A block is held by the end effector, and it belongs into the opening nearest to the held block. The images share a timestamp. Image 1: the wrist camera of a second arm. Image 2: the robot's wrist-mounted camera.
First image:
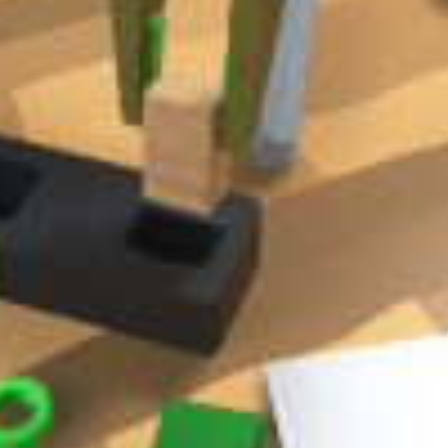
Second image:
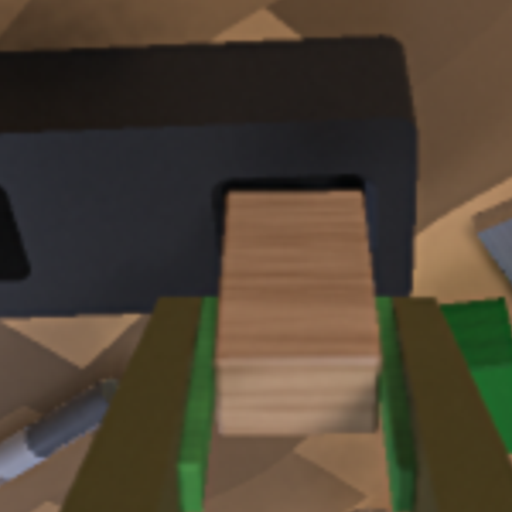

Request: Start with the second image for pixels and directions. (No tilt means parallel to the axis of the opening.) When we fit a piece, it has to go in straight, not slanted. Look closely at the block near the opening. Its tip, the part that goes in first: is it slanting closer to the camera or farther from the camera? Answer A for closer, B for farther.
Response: B

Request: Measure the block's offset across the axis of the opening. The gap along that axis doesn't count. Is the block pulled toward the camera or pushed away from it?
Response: pulled

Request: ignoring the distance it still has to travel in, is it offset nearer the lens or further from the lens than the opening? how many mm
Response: nearer the lens, 7 mm

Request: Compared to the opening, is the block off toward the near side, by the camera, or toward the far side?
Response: Toward the near side, 7 mm.
